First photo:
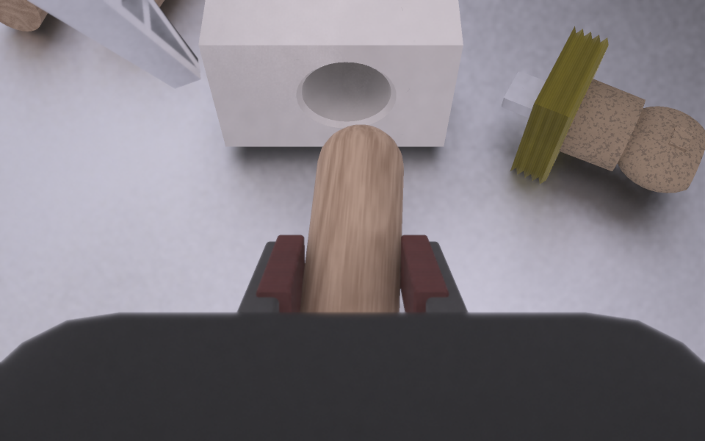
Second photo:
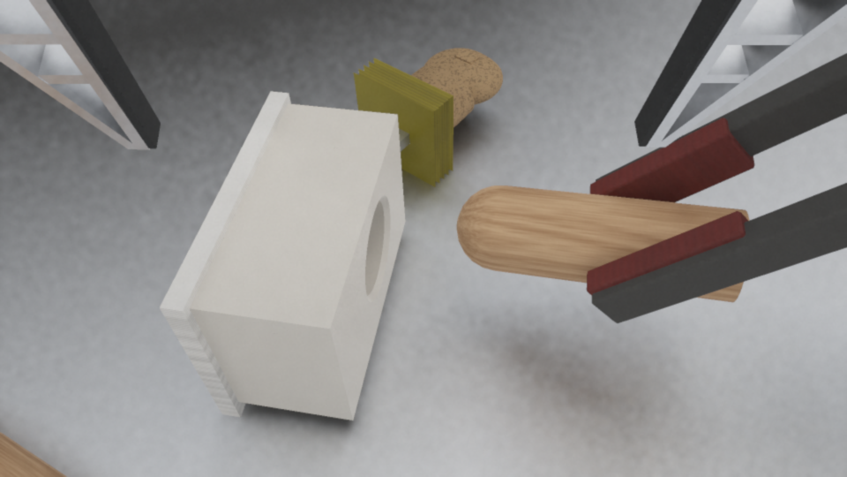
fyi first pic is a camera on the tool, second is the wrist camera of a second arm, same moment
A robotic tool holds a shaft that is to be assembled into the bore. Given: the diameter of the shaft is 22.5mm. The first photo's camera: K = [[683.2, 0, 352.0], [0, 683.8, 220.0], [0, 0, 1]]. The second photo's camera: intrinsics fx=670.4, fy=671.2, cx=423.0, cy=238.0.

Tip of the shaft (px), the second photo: (458, 223)
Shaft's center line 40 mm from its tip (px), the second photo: (613, 241)
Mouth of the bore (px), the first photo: (346, 97)

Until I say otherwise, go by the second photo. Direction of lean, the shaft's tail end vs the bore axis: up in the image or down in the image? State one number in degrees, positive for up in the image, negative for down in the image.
0
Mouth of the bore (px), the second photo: (378, 248)
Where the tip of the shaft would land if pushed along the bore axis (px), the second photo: (379, 213)
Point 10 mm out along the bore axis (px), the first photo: (346, 124)
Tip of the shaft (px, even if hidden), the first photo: (362, 136)
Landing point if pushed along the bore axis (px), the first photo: (362, 75)
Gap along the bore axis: 21.4 mm

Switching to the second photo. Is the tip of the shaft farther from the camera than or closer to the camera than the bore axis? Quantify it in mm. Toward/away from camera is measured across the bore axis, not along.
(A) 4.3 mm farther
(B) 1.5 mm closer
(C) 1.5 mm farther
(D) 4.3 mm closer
D

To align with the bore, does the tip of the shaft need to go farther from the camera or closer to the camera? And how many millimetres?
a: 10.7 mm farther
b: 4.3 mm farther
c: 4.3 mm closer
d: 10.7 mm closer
b
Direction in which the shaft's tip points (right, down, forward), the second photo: [-0.96, -0.12, 0.24]

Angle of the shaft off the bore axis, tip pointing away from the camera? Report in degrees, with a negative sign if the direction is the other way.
6

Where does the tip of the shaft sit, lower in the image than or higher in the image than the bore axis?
Higher
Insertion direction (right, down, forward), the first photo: [0.00, -0.86, 0.50]
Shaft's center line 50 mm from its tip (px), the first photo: (350, 301)
